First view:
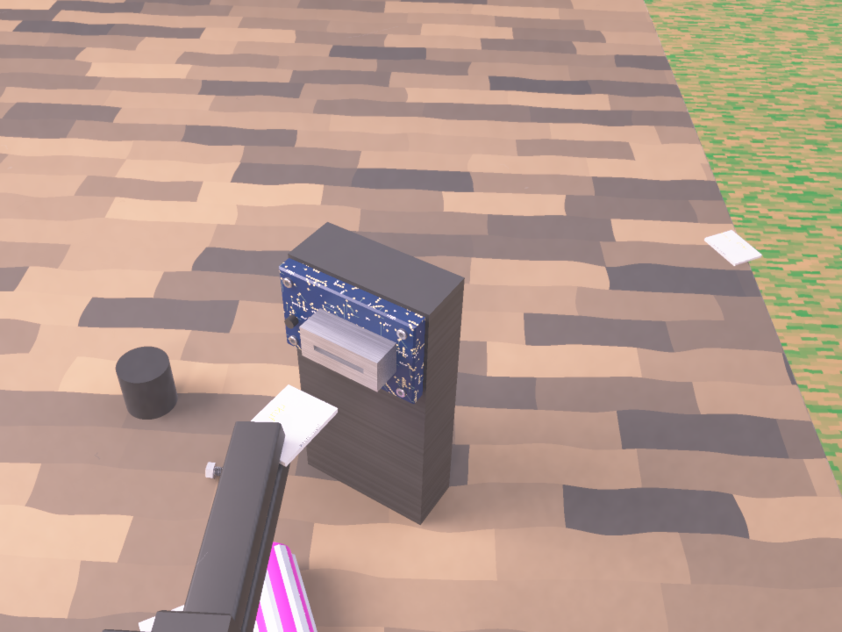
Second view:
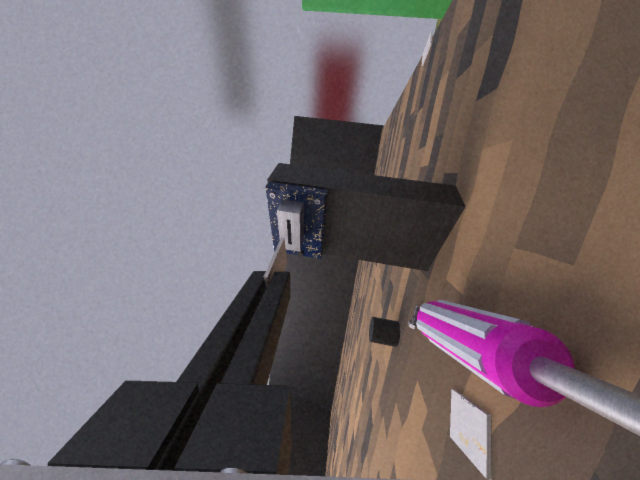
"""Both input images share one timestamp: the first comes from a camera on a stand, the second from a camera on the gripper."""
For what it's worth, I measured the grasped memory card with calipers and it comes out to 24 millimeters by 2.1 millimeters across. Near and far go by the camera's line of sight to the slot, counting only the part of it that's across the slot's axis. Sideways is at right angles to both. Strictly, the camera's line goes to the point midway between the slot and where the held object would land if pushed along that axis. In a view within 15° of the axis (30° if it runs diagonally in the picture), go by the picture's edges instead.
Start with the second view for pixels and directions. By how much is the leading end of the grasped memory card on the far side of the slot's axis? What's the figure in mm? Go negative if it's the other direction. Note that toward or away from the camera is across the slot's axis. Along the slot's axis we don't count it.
-4
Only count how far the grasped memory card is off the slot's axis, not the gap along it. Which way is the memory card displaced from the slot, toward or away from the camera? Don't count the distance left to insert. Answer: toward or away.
toward
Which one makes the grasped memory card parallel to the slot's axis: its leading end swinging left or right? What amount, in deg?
0 degrees
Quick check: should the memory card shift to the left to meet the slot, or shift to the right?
It should shift to the left.
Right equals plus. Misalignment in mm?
2 mm
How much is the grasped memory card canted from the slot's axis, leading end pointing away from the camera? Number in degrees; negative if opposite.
0
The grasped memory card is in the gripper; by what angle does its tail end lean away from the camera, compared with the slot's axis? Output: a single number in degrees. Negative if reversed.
0
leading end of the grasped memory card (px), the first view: [313, 398]
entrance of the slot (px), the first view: [338, 359]
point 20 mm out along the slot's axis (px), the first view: [307, 389]
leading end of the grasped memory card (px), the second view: [284, 250]
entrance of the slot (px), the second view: [289, 232]
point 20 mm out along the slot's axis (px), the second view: [281, 251]
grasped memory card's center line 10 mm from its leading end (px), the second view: [280, 261]
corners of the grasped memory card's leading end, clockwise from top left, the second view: [281, 236], [284, 237], [287, 262], [284, 261]
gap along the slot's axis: 21 mm
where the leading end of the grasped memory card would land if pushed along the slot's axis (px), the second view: [292, 230]
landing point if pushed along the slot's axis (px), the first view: [344, 366]
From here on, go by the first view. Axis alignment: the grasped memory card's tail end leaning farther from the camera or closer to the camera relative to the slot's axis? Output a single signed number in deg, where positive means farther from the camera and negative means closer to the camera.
0
